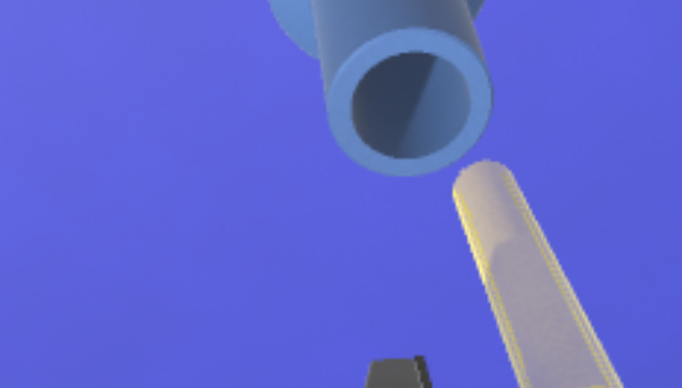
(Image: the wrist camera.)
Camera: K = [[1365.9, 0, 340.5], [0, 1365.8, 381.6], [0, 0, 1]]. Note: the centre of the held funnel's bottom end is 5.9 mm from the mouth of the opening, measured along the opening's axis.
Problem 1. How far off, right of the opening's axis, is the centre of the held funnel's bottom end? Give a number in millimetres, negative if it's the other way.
6.1

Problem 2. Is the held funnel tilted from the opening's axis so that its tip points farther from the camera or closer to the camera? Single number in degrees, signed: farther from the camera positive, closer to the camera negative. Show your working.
If it were straight, the held funnel would be seen about 35° from end-on
It's seen about 32° from end-on
Its rear end leans 35 - 32 = 3° closer to the camera, so its tip points farther from the camera
Answer: 3

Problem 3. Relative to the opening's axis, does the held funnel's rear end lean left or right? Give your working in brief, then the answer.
Tip at (483, 188)
30 mm back along its center line: (544, 328)
If it were straight, that would be at (527, 343)
The difference has a component of 19.8 px right
At about 9.49 px/mm, that's 19.8 / 9.49 = 2.1 mm
Its rear end leans asin(2.1 / 30) = 4° that way, so its tip points left
Answer: right

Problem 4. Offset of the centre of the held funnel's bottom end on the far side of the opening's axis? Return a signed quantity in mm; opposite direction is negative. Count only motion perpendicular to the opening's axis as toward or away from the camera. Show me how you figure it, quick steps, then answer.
Tip at (483, 188), opening at (411, 107)
Gap along the axis ≈ 5.9 mm
Pushed straight in, it lands at (476, 162)
Its miss has a component of 70.9 px farther from the camera
Scale that way ≈ 6.88 px/mm
Offset = 70.9 / 6.88 = 10.3 mm
Answer: 10.3
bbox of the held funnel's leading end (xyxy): [452, 160, 514, 215]
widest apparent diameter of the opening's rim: 122 px
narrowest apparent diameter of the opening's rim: 105 px
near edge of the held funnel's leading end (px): (477, 162)
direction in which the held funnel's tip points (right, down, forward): [-0.13, -0.61, 0.78]
